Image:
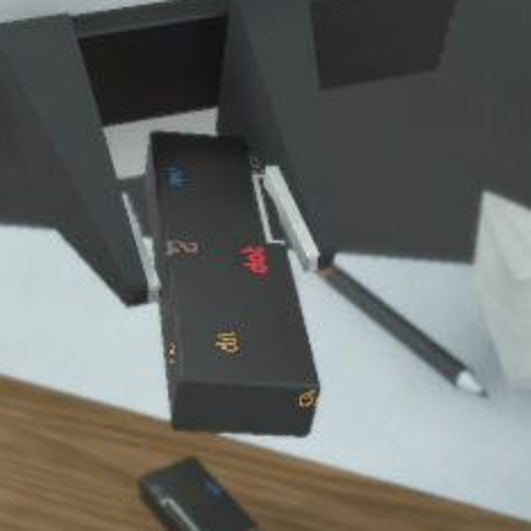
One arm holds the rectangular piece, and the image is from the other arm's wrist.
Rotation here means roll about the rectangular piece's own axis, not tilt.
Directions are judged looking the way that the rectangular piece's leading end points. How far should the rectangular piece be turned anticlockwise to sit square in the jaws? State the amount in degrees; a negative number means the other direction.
-8
